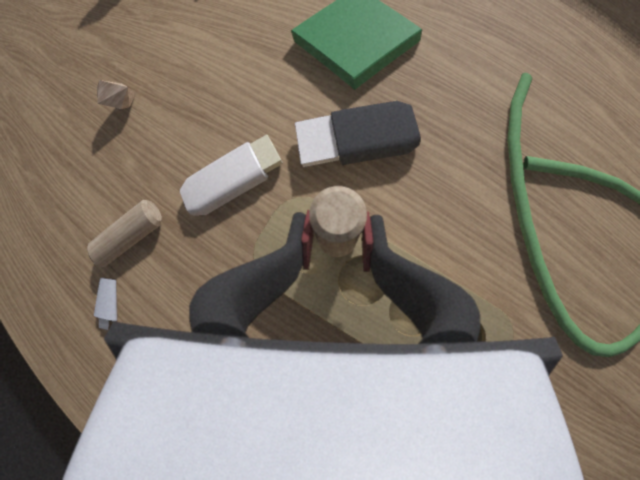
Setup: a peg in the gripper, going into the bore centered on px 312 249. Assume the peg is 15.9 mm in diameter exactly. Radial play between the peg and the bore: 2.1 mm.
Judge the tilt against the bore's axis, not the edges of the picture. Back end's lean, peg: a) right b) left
a

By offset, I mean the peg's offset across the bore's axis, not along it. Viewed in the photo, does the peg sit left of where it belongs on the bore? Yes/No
No

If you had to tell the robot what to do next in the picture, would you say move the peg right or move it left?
I'd say move it left.

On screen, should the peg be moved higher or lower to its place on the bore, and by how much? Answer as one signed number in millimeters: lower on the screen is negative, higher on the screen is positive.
-5 mm
